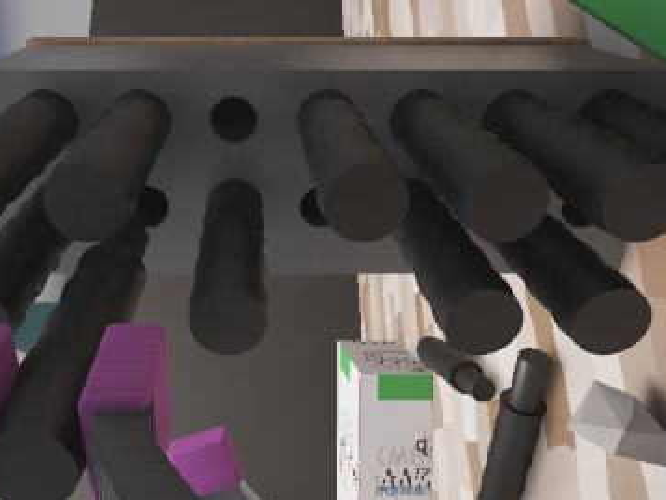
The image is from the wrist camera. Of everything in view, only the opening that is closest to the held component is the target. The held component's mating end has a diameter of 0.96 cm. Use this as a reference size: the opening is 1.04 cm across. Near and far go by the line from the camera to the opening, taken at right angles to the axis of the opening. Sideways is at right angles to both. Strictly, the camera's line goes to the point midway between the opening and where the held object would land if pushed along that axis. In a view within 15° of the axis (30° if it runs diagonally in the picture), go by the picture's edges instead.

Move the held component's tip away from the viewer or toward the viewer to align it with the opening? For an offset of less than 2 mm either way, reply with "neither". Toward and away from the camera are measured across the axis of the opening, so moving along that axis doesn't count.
toward

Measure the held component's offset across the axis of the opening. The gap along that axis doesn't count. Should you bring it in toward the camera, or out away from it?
In toward the camera

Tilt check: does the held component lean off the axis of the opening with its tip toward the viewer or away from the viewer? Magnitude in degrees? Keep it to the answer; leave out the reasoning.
0°
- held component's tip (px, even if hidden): [128, 236]
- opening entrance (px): [147, 206]
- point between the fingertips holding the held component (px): [67, 375]
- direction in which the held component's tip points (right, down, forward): [0.00, -0.42, 0.91]
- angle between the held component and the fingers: 0°
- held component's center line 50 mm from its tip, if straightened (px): [69, 371]
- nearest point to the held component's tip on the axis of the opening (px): [139, 225]
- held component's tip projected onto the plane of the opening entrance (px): [136, 216]
